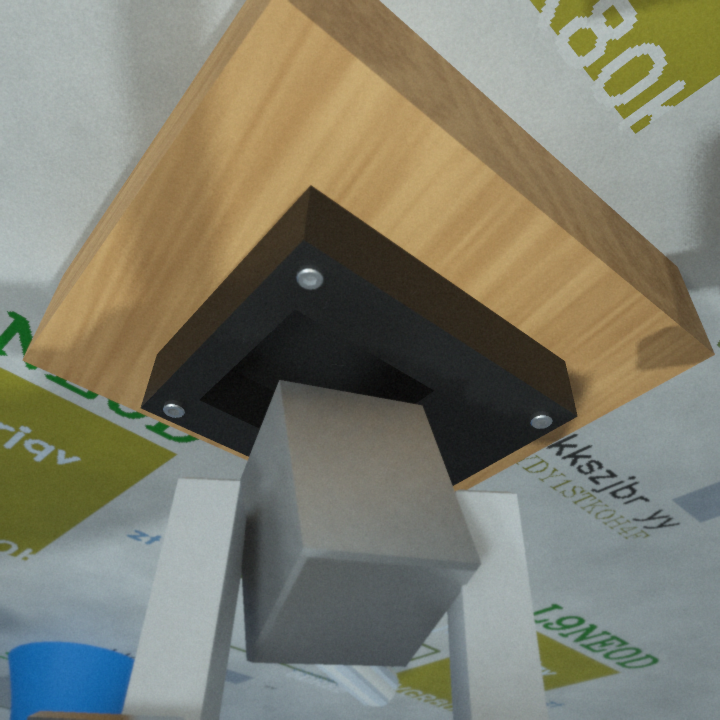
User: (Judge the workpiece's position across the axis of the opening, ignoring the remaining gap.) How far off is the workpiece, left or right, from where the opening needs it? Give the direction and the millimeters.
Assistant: 3.3 mm right
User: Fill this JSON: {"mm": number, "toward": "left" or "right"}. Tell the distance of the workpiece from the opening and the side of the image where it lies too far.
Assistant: {"mm": 3.3, "toward": "right"}
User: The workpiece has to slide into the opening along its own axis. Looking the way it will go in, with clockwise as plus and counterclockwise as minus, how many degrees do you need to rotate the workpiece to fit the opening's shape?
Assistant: +17.3°
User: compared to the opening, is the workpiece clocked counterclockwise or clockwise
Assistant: counterclockwise
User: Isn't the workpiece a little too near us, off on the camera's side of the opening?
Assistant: Yes
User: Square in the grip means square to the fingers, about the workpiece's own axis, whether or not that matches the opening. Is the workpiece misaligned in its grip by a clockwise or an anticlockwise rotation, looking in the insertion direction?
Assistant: Clockwise
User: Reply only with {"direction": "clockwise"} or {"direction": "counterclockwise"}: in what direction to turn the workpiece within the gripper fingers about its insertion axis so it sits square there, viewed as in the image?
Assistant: {"direction": "counterclockwise"}
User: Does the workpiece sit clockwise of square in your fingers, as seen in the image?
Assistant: Yes
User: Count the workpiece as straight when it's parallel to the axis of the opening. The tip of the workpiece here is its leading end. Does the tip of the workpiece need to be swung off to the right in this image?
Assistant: Yes.
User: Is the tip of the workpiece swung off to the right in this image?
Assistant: No.
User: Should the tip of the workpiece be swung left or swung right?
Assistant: It should be swung right.
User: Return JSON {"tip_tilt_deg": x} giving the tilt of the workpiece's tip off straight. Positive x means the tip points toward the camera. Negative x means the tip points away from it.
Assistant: {"tip_tilt_deg": -10.5}
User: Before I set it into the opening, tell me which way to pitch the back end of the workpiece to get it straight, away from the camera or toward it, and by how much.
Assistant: Away from the camera by 10.5°
